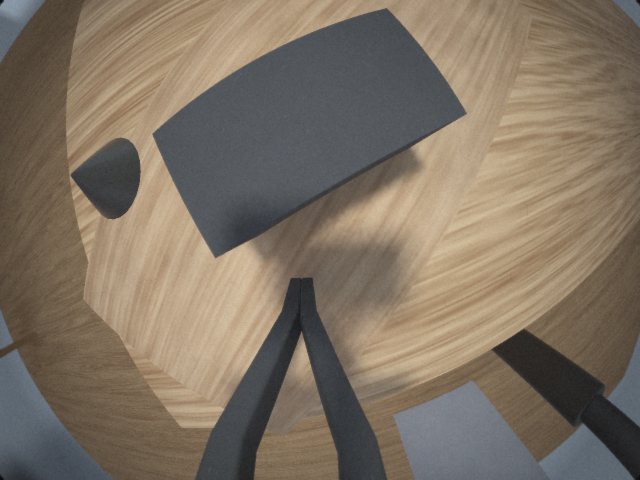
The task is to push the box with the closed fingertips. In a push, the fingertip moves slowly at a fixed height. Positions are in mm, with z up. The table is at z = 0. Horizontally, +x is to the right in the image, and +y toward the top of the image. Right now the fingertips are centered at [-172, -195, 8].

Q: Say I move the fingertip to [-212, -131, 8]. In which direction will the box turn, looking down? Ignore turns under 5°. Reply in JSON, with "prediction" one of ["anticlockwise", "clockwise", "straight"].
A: {"prediction": "clockwise"}

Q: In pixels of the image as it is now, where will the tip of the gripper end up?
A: [225, 169]

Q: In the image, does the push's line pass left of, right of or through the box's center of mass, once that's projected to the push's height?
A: Left of it
